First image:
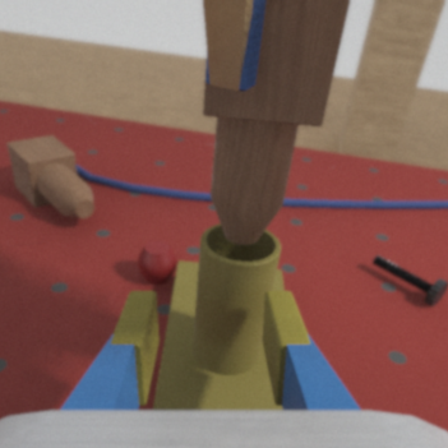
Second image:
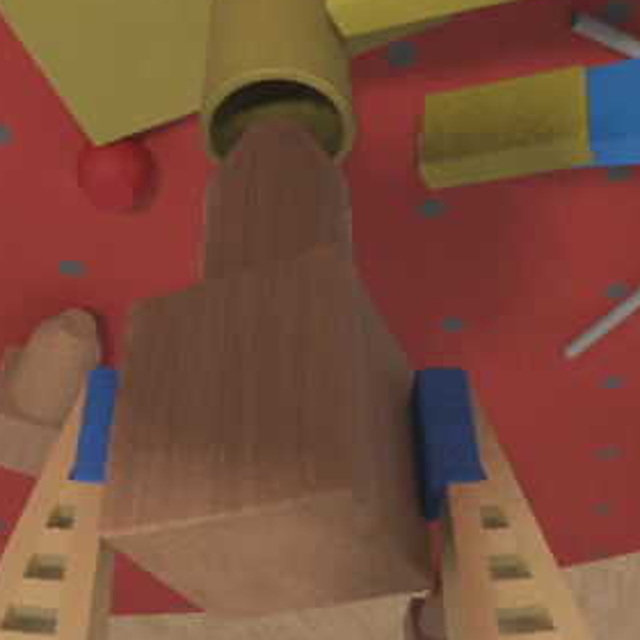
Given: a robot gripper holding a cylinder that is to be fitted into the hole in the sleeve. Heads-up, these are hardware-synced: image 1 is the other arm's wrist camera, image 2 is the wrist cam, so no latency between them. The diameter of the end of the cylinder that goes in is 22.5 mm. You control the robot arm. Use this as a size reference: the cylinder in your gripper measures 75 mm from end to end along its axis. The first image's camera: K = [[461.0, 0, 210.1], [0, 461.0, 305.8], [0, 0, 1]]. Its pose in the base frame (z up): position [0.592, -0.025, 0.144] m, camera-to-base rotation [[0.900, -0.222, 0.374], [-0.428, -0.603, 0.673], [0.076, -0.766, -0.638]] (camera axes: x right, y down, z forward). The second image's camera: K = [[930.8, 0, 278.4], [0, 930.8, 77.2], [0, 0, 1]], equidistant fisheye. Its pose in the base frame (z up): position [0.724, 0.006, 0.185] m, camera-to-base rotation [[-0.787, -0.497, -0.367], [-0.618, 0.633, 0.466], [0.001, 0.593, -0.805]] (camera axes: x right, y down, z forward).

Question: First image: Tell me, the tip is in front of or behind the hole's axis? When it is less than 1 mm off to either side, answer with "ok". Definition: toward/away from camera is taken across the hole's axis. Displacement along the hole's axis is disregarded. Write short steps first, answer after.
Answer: The first image: tip at (241, 235), hole at (240, 241)
The second image: tip at (277, 142), hole at (276, 133)
Let g be the gap along the axis, d the offset away from the first image's camera, and s the offset to the right in the first image
s ≈ 0.0 mm
In the first image it looks 2.0 mm out along the axis: 0.85 g + 0.52 d = 2.0
In the second image it looks 0.1 mm across the axis (right is positive): -0.94 d - 0.33 s = 0.1
Solving: g = 2.4 mm, d = -0.1 mm
=> ok
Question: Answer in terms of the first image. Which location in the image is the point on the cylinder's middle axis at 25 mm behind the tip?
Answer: (252, 161)
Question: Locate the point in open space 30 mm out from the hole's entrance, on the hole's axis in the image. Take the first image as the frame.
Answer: (253, 152)
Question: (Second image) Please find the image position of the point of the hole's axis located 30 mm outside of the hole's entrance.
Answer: (276, 264)
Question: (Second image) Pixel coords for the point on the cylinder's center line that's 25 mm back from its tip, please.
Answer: (276, 251)
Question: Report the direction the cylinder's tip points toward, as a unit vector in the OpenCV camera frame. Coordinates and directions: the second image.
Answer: [0.00, -0.59, 0.80]
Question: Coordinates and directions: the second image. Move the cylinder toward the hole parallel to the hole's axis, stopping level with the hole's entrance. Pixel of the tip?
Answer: (277, 133)
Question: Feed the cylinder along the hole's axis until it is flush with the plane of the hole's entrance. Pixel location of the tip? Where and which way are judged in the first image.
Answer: (240, 241)
